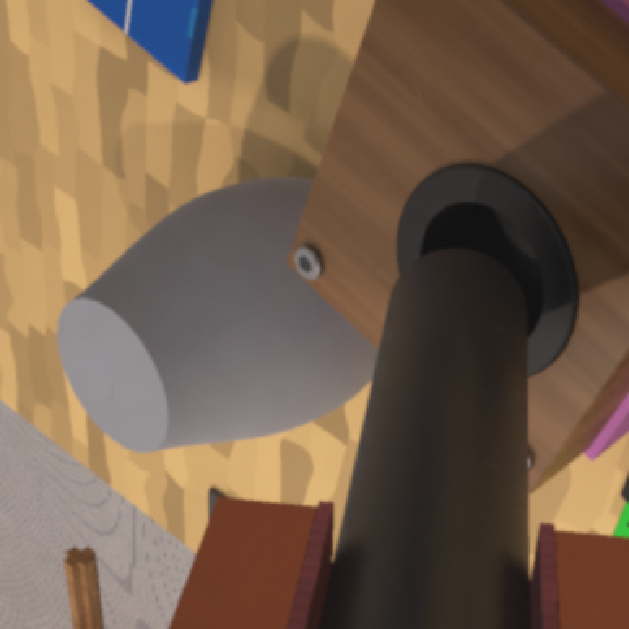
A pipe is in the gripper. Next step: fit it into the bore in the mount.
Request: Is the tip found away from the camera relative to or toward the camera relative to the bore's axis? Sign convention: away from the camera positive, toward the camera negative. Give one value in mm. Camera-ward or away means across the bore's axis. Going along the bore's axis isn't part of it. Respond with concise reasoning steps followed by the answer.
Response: Tip at (457, 313), bore at (479, 278)
Gap along the axis ≈ 12.3 mm
Pushed straight in, it lands at (504, 288)
Its miss has a component of 17.1 px toward the camera
Scale that way ≈ 4.59 px/mm
Offset = 17.1 / 4.59 = 3.7 mm
Answer: -3.7
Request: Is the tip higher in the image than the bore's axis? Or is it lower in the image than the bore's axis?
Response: Lower
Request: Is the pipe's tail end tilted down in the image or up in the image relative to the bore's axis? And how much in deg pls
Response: Down, 22°
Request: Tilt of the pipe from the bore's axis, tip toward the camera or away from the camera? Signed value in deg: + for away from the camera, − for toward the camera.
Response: 28
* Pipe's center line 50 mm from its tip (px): (438, 506)
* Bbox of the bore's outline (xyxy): [420, 201, 543, 350]
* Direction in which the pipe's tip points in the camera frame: [0.00, -0.59, 0.81]
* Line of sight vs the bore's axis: 42°
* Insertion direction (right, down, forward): [0.57, -0.45, 0.69]
